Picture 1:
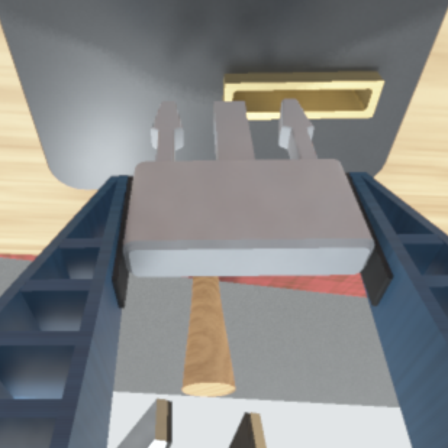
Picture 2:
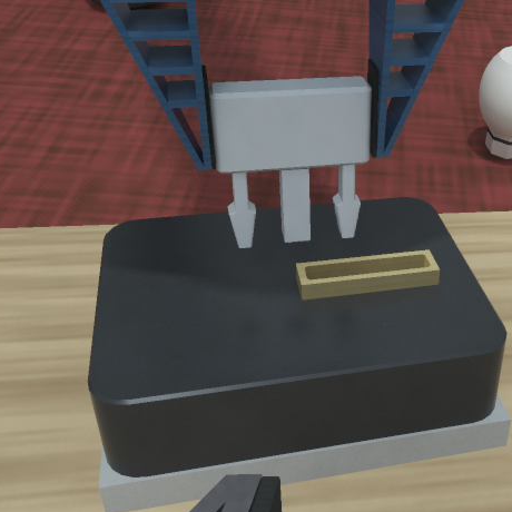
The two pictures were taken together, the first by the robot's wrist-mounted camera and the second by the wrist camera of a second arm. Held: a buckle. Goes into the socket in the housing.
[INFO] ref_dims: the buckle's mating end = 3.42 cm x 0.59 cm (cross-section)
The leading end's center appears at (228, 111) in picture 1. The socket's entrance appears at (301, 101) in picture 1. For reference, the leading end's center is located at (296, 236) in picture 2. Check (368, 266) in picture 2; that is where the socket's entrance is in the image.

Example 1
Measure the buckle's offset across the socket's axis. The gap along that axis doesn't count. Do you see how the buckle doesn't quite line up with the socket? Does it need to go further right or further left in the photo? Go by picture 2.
It needs to go further right.
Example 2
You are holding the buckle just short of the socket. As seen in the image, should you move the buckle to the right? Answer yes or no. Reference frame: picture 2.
Yes
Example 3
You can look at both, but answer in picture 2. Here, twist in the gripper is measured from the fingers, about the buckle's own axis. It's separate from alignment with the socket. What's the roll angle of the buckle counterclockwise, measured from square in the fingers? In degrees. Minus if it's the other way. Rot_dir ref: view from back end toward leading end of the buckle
0
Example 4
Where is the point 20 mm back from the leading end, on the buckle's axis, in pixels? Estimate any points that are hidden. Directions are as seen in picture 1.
(235, 167)
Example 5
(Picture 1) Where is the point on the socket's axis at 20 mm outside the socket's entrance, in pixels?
(319, 149)
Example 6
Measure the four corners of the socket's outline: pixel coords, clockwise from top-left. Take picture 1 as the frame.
(232, 90), (373, 88), (366, 111), (231, 113)
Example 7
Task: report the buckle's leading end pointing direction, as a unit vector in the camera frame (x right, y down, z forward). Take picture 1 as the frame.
[0.00, -0.68, 0.73]
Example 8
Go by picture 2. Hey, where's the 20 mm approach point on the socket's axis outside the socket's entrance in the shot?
(369, 203)
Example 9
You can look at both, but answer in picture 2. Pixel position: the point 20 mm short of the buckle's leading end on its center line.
(293, 170)
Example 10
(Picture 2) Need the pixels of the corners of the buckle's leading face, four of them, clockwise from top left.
(236, 236), (350, 226), (354, 237), (238, 248)
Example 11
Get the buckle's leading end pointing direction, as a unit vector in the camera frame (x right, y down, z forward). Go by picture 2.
[-0.05, 0.83, 0.56]
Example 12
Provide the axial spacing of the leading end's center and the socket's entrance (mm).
9.7
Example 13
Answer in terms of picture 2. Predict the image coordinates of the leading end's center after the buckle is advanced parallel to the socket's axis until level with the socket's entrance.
(297, 266)
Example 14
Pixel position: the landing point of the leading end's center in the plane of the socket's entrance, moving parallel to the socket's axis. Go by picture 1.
(225, 89)
